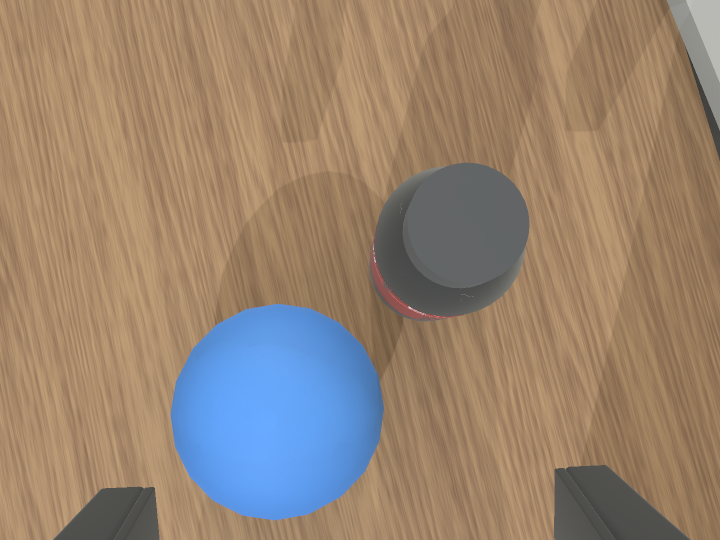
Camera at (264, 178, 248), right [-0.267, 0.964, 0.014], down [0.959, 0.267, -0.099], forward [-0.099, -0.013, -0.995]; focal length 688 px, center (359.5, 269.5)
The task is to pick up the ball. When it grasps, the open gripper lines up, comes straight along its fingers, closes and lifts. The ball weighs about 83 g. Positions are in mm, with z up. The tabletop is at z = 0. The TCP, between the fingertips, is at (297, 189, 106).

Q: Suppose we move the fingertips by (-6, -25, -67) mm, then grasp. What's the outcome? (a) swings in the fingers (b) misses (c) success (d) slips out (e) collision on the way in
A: c
